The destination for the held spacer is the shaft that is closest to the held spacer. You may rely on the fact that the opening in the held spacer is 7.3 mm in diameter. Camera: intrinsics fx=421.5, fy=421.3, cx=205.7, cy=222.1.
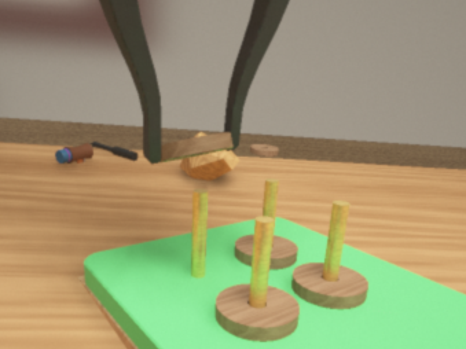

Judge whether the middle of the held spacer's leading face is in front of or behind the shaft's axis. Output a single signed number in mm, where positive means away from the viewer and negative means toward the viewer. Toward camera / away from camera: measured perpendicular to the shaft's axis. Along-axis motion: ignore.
-1.7

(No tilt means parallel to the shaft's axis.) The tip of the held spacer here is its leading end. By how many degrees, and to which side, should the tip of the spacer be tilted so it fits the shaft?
13° to the left

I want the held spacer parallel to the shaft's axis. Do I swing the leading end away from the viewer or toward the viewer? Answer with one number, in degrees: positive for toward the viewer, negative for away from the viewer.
-12

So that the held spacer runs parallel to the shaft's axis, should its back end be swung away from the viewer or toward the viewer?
Toward

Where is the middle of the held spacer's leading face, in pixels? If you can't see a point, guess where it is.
(195, 155)

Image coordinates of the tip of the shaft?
(200, 190)

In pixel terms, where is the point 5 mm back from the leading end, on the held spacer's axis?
(192, 143)

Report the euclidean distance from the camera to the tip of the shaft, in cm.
18.0 cm

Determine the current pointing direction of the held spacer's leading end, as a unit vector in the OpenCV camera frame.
[0.20, 0.97, 0.13]

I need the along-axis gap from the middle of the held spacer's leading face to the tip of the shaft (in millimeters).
15.5 mm

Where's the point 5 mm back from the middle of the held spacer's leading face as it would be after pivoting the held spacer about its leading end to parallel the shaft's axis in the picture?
(195, 143)

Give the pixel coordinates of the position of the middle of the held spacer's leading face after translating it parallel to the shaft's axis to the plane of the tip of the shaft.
(194, 191)
